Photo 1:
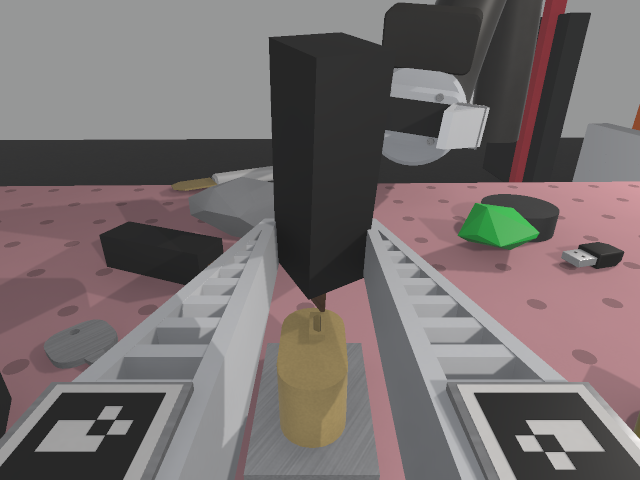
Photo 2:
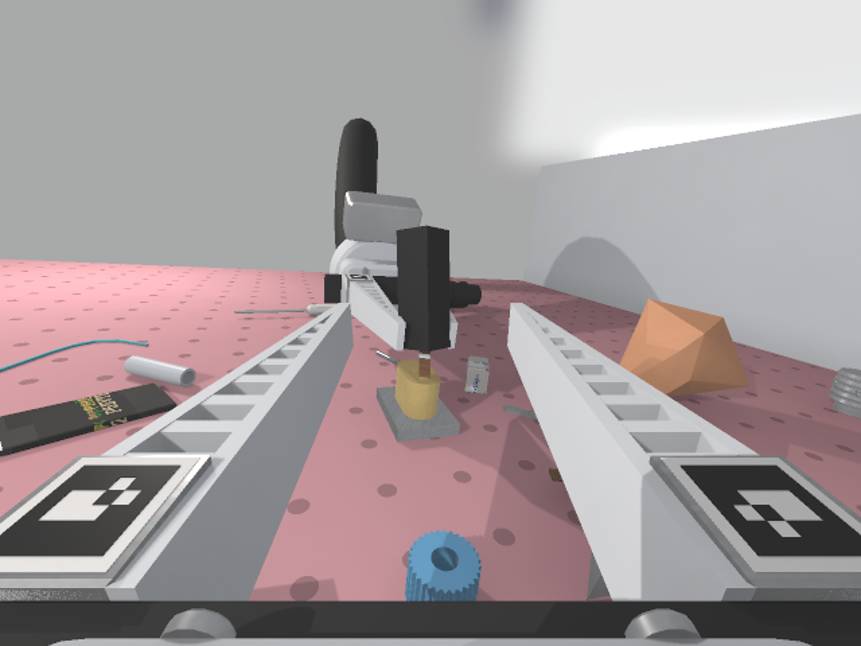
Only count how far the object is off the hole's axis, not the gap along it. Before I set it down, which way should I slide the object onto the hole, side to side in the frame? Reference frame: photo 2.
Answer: Left
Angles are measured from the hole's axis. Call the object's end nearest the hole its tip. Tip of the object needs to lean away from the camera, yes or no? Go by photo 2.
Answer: Yes
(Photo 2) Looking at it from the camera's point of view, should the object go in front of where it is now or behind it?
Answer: behind
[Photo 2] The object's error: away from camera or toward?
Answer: Toward the camera.
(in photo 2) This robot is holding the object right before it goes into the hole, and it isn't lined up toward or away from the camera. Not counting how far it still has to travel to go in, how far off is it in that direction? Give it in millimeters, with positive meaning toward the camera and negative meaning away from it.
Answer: +8.0 mm
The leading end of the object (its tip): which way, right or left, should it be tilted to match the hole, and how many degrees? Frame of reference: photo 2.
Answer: Left, 6°
